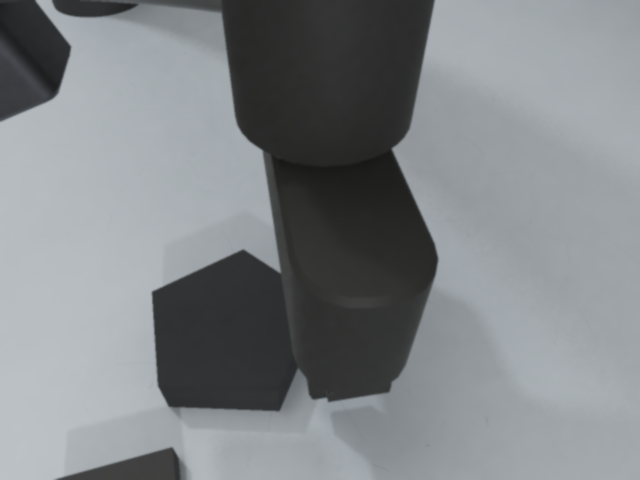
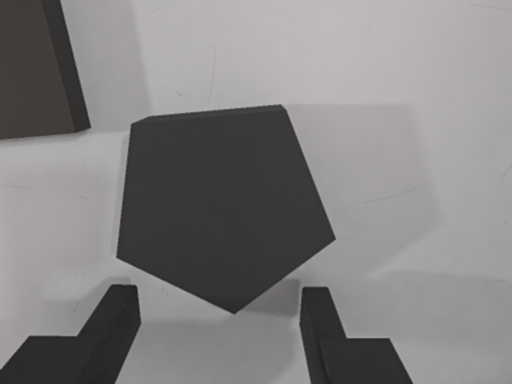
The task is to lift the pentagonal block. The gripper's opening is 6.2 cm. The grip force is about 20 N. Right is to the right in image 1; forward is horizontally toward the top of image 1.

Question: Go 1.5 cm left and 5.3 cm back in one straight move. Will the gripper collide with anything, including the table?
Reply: Yes
